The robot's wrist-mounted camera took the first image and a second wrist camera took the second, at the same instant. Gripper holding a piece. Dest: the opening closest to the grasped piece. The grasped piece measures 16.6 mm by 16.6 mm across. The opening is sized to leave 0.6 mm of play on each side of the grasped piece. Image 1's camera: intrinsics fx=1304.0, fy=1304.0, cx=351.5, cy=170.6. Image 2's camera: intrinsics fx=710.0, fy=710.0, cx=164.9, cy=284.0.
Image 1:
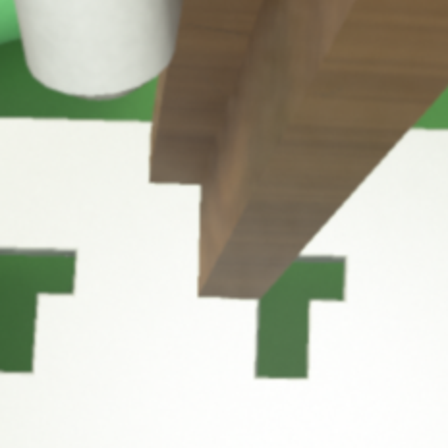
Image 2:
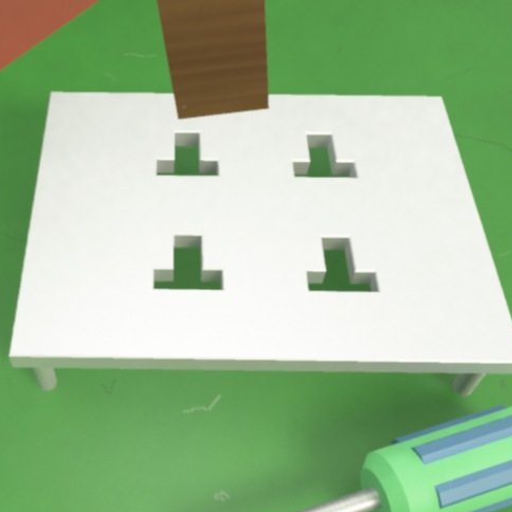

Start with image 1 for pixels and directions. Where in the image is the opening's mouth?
(283, 316)
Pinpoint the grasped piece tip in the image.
(229, 218)
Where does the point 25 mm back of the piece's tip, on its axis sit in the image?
(257, 160)
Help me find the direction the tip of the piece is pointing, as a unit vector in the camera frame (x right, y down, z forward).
[-0.18, 0.23, 0.96]
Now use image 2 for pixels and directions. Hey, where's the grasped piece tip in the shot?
(221, 85)
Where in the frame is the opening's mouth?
(187, 260)
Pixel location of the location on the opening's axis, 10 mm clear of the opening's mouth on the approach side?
(189, 236)
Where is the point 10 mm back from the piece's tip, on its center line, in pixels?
(216, 42)
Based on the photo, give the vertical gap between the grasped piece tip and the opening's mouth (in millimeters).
60.2 mm
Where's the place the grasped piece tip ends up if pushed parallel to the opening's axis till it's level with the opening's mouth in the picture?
(205, 271)
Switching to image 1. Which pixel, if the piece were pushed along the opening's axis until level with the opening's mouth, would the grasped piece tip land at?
(253, 291)
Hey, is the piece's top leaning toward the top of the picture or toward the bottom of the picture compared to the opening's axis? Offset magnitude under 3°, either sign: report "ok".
ok
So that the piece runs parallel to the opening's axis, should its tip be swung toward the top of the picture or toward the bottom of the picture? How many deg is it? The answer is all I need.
up, 1°
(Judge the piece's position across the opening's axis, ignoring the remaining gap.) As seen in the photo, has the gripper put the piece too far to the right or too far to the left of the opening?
It has put it too far to the left.
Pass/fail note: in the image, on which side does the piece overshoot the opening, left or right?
Left
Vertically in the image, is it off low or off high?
High
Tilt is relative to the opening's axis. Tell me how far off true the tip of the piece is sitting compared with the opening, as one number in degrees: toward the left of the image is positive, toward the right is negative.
9°
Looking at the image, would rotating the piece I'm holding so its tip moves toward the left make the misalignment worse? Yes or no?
Yes
